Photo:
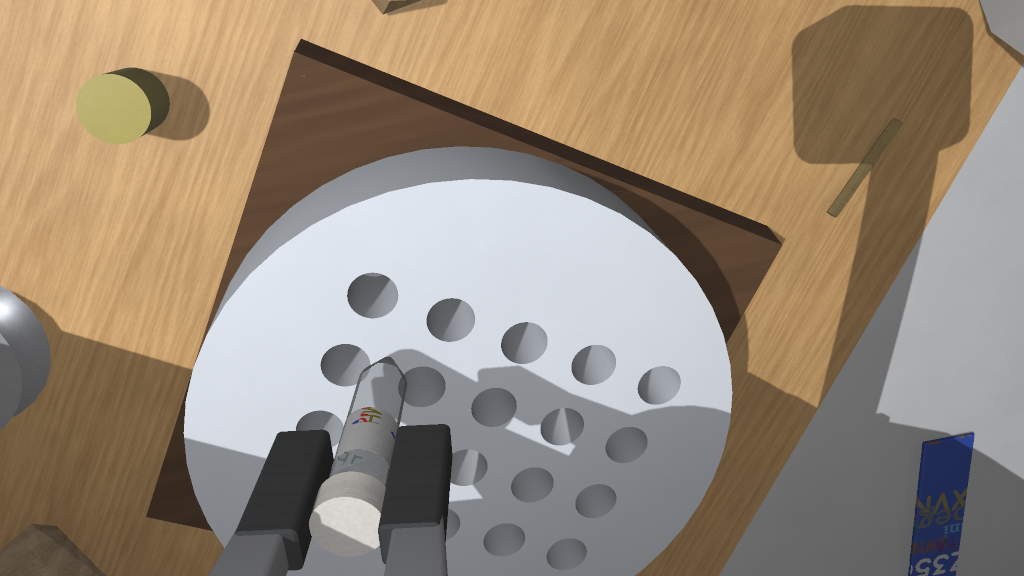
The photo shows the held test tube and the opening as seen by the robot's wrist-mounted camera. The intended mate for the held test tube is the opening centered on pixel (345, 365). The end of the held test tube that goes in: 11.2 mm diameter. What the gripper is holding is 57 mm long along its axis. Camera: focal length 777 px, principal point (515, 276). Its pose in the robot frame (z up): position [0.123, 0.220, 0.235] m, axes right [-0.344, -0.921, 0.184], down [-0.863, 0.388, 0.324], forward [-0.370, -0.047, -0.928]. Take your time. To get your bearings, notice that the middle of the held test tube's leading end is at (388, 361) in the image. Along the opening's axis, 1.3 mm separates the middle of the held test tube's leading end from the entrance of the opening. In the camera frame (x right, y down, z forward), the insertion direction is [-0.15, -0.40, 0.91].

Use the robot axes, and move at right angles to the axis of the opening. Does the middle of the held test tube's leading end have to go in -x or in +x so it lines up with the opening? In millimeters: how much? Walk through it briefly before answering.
Move right ≈ -10.1 mm, along [-0.44, -0.90, 0.02]
Move away from the camera ≈ 2.1 mm, along [-0.90, 0.44, -0.08]
x: -10.1 × -0.44 + 2.1 × -0.9 = 2.6 mm
Answer: +x, 2.6 mm
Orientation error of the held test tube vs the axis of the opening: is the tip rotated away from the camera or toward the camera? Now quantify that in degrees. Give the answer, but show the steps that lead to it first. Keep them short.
If it were straight, the held test tube would be seen about 29° from end-on
It's seen about 31° from end-on
Its tail end leans 31 - 29 = 2° away from the camera, so its tip points toward the camera
Answer: Toward, 2 deg
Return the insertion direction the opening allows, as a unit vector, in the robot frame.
[0.06, -0.06, -1.00]
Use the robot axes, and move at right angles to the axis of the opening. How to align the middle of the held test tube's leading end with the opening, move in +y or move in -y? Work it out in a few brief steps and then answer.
Move right ≈ -10.1 mm, along [-0.44, -0.90, 0.02]
Move away from the camera ≈ 2.1 mm, along [-0.90, 0.44, -0.08]
y: -10.1 × -0.9 + 2.1 × 0.44 = 10.0 mm
Answer: +y
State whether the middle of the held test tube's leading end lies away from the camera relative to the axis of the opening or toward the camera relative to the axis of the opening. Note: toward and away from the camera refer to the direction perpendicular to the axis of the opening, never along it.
Toward
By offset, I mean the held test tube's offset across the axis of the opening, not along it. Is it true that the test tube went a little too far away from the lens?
No
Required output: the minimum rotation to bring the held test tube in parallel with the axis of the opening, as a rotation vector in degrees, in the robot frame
[7, -2, 1]
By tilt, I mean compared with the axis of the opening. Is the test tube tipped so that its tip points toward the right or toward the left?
Its tip points toward the right.
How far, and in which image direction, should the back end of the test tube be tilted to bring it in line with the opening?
7° to the right
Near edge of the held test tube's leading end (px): (388, 356)
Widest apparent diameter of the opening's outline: 50 px
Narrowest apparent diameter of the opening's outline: 42 px
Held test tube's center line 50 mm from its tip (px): (354, 500)
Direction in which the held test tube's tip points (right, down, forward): [-0.02, -0.41, 0.91]
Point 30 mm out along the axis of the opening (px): (339, 437)
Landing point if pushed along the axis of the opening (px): (387, 358)
